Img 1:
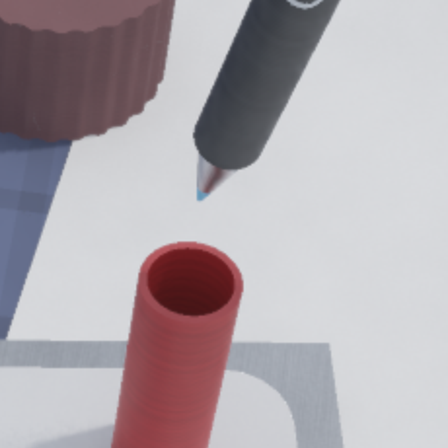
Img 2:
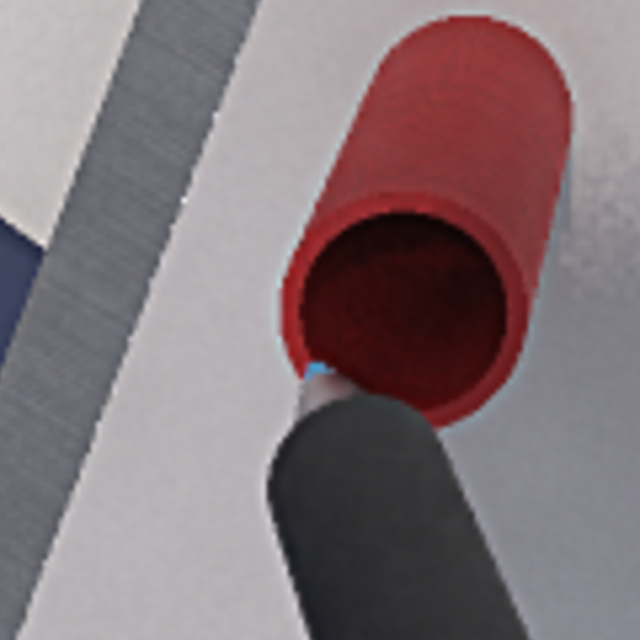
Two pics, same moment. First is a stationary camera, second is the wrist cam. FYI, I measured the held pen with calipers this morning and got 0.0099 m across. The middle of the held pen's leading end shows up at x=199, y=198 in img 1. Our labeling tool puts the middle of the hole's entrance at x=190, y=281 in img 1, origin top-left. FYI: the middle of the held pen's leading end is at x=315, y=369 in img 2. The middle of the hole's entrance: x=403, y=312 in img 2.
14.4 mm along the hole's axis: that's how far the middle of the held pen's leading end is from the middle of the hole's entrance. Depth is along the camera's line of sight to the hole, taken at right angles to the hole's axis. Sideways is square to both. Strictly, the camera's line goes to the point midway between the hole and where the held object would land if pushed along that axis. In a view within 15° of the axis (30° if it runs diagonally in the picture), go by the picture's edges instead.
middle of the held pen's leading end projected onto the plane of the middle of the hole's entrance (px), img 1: x=188, y=261
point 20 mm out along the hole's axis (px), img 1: x=207, y=193
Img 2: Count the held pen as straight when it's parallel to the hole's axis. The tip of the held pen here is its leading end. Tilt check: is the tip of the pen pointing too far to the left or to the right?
left
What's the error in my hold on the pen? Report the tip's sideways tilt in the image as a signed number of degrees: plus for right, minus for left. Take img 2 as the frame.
-14°
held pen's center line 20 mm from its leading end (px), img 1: x=231, y=132
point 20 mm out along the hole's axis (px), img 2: x=366, y=423
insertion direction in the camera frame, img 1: [0.02, 0.57, 0.82]
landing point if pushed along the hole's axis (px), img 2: x=344, y=293
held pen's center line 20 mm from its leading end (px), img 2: x=362, y=493
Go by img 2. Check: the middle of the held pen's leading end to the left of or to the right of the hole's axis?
left
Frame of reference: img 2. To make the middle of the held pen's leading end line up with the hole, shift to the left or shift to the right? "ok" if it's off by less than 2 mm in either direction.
right
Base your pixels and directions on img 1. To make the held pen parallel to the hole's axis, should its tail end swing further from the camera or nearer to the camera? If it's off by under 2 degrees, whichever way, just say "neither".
further
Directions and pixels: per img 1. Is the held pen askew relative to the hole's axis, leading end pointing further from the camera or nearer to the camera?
further
